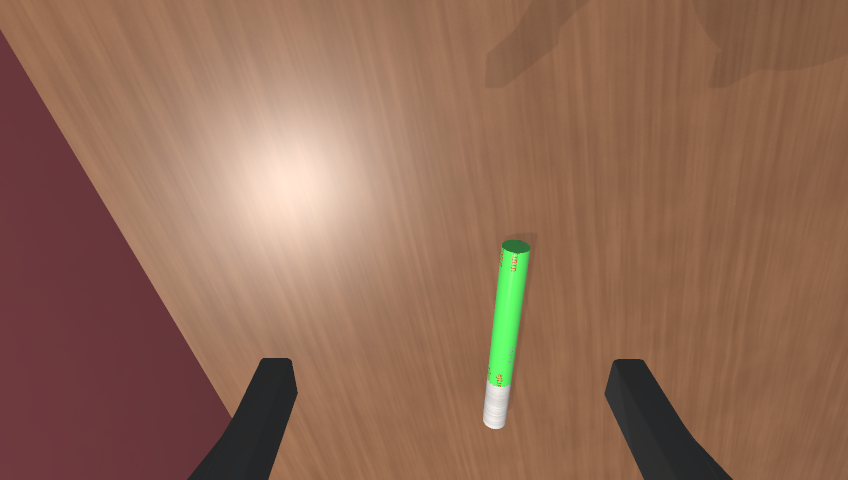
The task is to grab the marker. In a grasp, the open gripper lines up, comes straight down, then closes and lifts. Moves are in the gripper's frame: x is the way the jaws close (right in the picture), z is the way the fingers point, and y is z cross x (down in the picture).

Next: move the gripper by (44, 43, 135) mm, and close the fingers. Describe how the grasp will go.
It's held firmly, and lifts cleanly.

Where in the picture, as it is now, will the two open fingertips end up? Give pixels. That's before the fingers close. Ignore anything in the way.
(444, 257) and (582, 258)

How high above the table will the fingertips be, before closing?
6 mm
